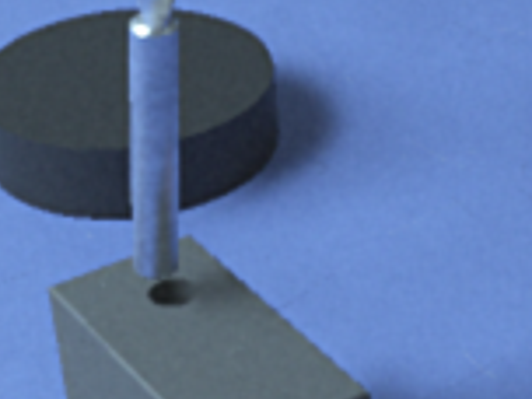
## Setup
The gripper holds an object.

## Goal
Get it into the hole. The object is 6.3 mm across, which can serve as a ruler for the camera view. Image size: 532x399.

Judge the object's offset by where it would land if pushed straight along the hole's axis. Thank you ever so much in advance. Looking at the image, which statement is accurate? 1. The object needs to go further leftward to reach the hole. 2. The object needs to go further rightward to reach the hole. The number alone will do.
2

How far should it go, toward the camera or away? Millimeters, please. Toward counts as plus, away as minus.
-2 mm

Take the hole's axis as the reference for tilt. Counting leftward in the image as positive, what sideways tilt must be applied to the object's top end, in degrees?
6°
